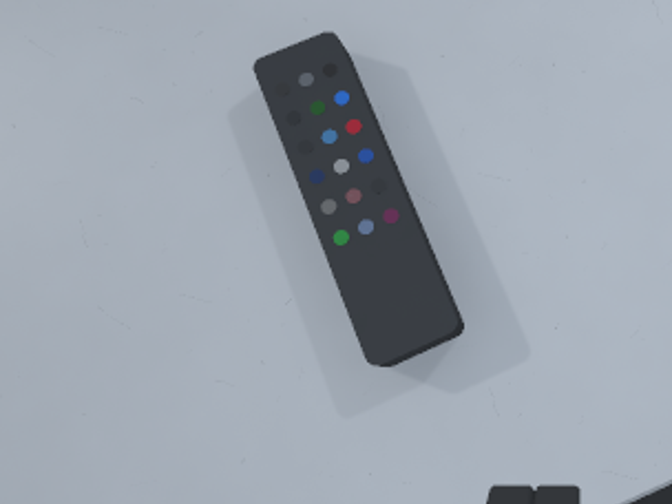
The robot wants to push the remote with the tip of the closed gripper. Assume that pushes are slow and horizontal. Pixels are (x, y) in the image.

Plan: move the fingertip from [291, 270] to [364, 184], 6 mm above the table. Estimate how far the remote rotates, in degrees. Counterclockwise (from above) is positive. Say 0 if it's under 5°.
0
